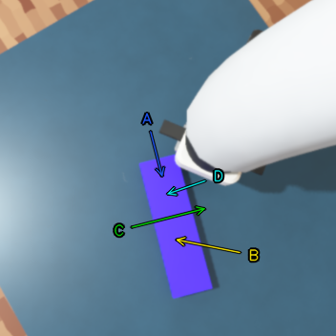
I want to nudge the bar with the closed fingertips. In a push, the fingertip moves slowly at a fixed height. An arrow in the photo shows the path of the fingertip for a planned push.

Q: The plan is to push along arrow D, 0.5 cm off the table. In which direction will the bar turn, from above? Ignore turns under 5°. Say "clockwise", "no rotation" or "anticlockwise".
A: anticlockwise

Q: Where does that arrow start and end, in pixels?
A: From [205, 180] to [168, 193]
